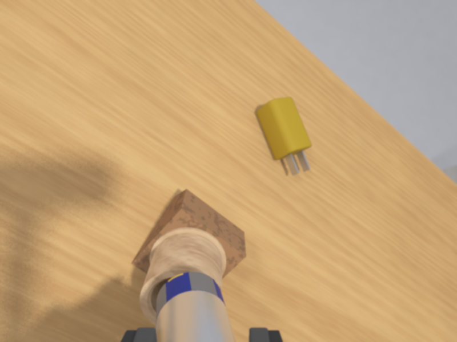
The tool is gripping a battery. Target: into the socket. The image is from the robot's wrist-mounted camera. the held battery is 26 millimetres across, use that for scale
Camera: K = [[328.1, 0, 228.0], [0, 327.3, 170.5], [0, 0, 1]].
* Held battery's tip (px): (189, 300)
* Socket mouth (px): (180, 303)
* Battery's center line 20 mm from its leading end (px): (195, 336)
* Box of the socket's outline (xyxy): [150, 278, 210, 325]
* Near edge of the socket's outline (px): (184, 279)
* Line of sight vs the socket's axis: 45 deg

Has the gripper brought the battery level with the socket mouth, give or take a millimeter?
No
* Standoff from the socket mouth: 10.0 mm
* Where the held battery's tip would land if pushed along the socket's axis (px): (192, 282)

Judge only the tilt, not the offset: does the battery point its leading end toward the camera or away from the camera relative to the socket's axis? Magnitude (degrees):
Away, 9 deg

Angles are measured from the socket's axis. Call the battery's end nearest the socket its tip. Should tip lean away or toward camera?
toward

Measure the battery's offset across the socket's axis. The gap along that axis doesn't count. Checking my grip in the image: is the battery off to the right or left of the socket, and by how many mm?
Right, 3.5 mm

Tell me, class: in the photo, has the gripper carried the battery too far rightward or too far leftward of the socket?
It has carried it too far rightward.

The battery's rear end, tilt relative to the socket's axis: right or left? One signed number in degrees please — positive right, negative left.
10

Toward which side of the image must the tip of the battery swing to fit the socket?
Right

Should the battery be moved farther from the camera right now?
Yes
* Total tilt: 14 deg
